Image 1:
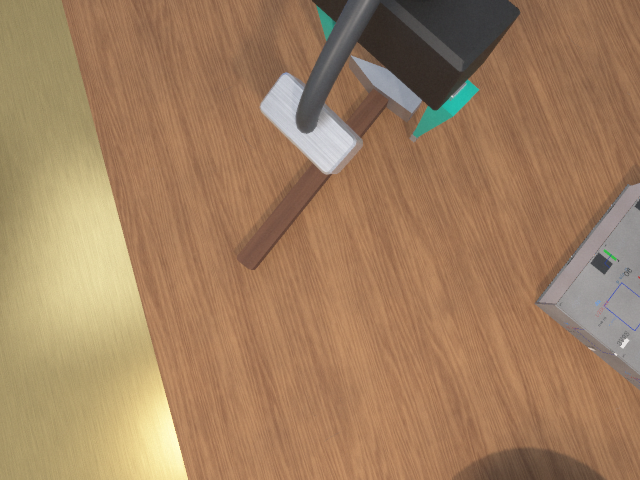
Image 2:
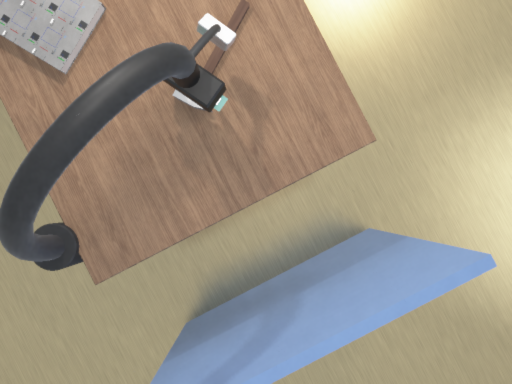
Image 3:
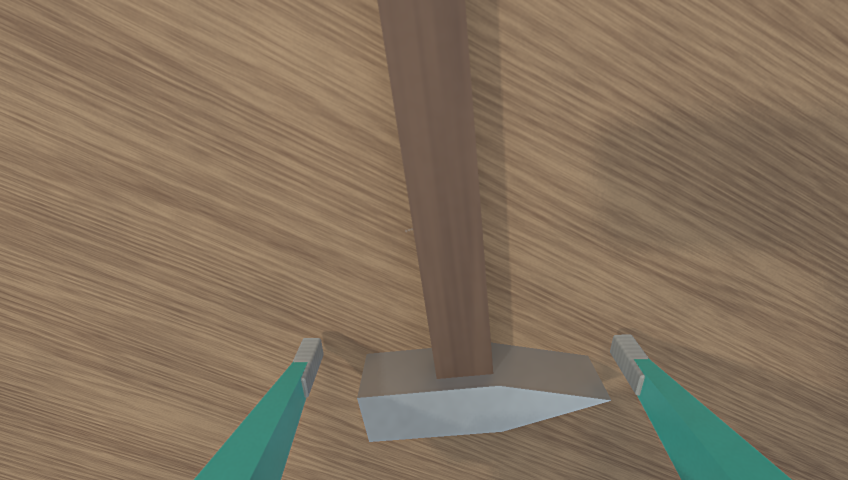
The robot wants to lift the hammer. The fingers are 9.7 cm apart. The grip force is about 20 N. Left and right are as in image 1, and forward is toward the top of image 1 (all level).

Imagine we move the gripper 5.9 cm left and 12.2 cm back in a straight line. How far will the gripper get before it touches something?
All the way
